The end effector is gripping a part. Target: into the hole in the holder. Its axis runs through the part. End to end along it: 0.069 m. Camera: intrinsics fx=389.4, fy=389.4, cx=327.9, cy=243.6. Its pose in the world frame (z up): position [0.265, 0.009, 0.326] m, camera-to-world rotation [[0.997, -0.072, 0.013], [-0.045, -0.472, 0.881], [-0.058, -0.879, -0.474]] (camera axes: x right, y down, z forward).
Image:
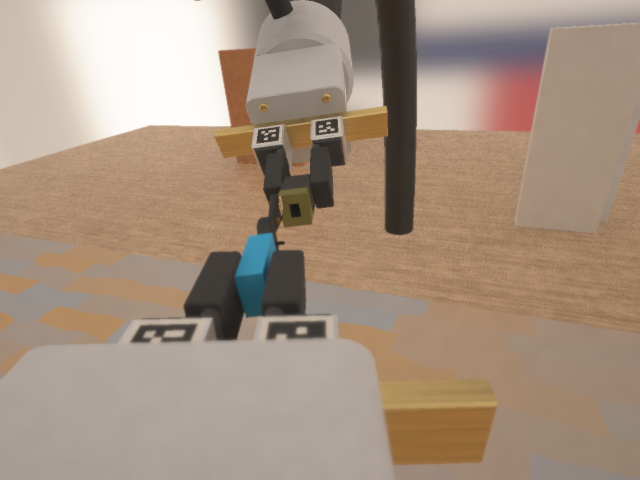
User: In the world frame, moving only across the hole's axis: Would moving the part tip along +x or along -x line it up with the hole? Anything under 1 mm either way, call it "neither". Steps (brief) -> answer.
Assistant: Move right ≈ 8.1 mm, along [0.93, -0.07, -0.37]
Move to the far side ≈ 3.2 mm, along [-0.37, 0.06, -0.93]
x: 8.1 × 0.93 + 3.2 × -0.37 = 6.3 mm
=> +x
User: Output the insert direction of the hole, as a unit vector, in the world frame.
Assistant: [0.08, 1.00, 0.03]
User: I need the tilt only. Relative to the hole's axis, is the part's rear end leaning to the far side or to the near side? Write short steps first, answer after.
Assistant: If it were straight, the part would be seen about 26° from end-on
It's seen about 22° from end-on
Its rear end leans 26 - 22 = 4° to the near side, so its tip points to the far side
=> near side
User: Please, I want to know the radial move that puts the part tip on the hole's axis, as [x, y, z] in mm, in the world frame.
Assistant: [6.4, -0.3, -6.0]
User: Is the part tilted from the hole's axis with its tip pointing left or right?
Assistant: left
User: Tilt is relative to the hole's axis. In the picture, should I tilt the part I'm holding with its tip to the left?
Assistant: No
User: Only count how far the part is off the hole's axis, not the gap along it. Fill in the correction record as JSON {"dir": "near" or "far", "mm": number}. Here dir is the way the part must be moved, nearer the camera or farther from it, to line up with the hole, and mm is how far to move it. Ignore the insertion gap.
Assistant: {"dir": "far", "mm": 3.2}
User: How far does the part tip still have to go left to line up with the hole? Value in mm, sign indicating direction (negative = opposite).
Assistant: -8.1
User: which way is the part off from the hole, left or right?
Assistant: left
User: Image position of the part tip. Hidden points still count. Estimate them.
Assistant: (277, 202)
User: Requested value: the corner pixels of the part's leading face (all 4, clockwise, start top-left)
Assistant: (272, 197), (280, 195), (283, 208), (275, 209)
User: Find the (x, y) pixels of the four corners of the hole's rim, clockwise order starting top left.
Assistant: (288, 204), (298, 203), (301, 216), (291, 217)
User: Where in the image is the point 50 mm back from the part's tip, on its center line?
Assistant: (263, 261)
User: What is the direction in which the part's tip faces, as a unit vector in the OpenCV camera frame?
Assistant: [-0.02, -0.46, 0.89]
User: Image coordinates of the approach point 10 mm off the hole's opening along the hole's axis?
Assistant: (292, 220)
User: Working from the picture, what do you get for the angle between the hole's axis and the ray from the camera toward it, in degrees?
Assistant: 26°
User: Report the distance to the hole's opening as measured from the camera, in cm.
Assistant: 17.5 cm
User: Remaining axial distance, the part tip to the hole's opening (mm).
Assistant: 4.2 mm
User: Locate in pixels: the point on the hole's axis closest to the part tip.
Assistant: (294, 214)
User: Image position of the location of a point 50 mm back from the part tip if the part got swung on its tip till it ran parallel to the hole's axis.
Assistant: (254, 267)
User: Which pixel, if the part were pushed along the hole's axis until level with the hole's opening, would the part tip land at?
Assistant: (279, 198)
